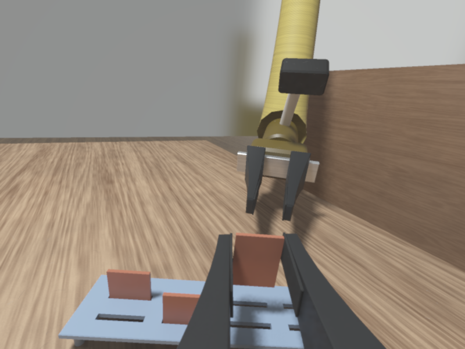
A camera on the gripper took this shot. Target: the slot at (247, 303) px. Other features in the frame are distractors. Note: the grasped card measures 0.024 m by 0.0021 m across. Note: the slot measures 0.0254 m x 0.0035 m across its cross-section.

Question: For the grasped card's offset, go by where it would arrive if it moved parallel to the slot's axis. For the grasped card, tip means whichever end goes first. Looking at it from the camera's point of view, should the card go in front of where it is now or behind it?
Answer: behind

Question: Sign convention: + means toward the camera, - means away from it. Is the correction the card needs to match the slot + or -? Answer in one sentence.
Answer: The correction is -.

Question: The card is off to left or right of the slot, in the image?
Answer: Right
